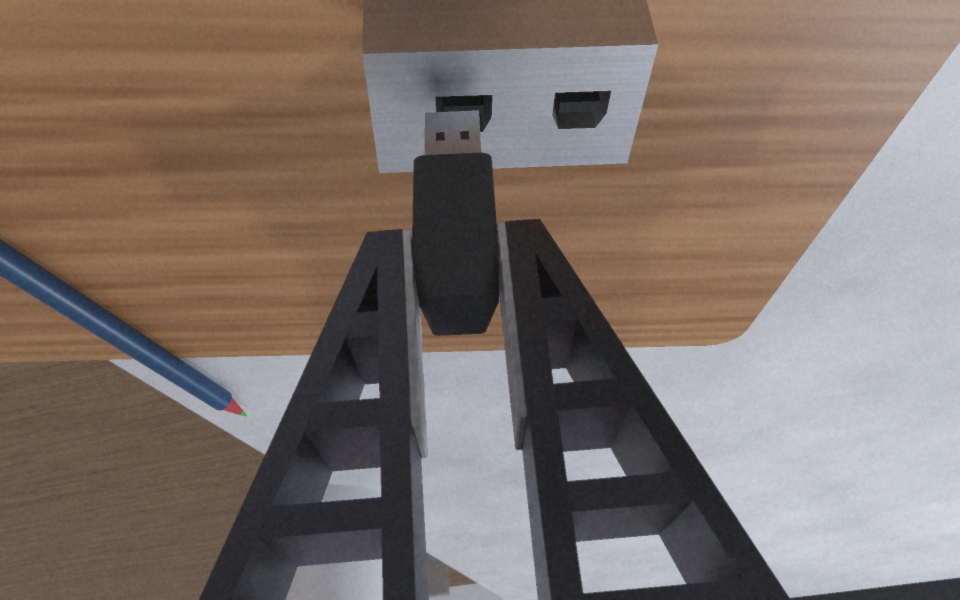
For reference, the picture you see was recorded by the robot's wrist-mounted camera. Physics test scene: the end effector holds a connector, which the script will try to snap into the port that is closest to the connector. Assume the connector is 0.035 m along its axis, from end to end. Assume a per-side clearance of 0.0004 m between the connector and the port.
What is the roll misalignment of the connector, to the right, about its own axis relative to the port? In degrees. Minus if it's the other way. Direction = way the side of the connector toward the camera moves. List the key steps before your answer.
Across its tip, its midline runs from (426, 130) to (479, 128)
Matched to the port, that would run from (426, 130) to (479, 129)
So it's rolled about 2° to the left
Final answer: -2

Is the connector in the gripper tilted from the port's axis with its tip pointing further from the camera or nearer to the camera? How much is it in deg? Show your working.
Tip at (453, 129)
30 mm back along its center line: (457, 283)
If it were straight, that would be at (463, 298)
The difference has a component of 14.1 px nearer to the camera
At about 4.07 px/mm, that's 14.1 / 4.07 = 3.5 mm
Its back end leans asin(3.5 / 30) = 7° that way, so its tip points further from the camera
Final answer: 7 degrees further

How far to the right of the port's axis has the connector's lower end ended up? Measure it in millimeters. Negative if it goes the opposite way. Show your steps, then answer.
Tip at (453, 129), port at (464, 114)
Gap along the axis ≈ 4.5 mm
Pushed straight in, it lands at (451, 108)
Its miss has a component of 11.8 px to the left
Scale that way ≈ 6.43 px/mm
Offset = 11.8 / 6.43 = 1.8 mm
Final answer: -1.8

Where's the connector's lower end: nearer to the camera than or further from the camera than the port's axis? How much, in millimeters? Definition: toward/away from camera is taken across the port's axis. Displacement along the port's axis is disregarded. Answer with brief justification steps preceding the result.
Tip at (453, 129), port at (464, 114)
Gap along the axis ≈ 4.5 mm
Pushed straight in, it lands at (451, 108)
Its miss has a component of 7.4 px nearer to the camera
Scale that way ≈ 4.65 px/mm
Offset = 7.4 / 4.65 = 1.6 mm
Final answer: 1.6 mm nearer

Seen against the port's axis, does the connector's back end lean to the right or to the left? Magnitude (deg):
1 degree left

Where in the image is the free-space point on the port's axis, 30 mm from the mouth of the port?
(475, 275)

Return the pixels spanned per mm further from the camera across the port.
4.6

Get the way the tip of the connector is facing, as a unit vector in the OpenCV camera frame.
[-0.04, -0.79, 0.62]
